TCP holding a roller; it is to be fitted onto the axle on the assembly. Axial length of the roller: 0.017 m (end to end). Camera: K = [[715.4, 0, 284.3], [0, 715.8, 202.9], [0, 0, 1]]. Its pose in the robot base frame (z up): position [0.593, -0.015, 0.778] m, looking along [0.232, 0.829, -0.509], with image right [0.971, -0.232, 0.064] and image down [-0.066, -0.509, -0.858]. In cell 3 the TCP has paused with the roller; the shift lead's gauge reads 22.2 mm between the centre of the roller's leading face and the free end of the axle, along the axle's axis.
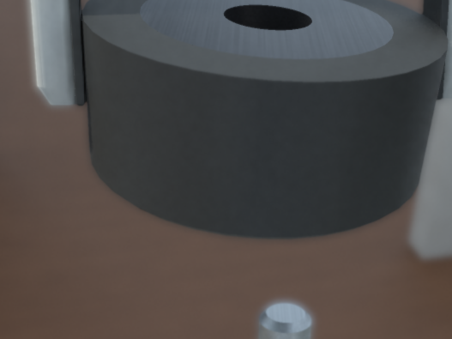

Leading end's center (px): (257, 154)
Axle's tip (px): (285, 312)
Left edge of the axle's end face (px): (266, 311)
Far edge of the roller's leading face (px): (263, 95)
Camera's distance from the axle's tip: 9.7 cm
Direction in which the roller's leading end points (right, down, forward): [-0.09, 0.86, 0.50]
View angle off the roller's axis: 63.8°
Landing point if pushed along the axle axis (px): (251, 313)
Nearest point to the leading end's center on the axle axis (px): (294, 154)
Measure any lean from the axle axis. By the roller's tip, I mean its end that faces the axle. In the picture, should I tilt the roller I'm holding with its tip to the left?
No
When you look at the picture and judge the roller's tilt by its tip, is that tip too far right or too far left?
The tip is too far left.
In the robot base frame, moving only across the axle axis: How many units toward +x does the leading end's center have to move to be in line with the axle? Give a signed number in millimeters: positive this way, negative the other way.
4.6
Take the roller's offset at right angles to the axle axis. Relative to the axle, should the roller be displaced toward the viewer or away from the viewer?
Away from the viewer
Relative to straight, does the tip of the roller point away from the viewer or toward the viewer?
away
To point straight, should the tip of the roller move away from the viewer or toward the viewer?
toward
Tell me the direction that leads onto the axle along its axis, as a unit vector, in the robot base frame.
[-0.02, -0.15, -0.99]
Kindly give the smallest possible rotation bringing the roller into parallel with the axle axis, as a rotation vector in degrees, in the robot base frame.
[-9, 0, 0]
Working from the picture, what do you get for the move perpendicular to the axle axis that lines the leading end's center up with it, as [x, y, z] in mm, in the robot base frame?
[4.6, -0.3, 0.0]
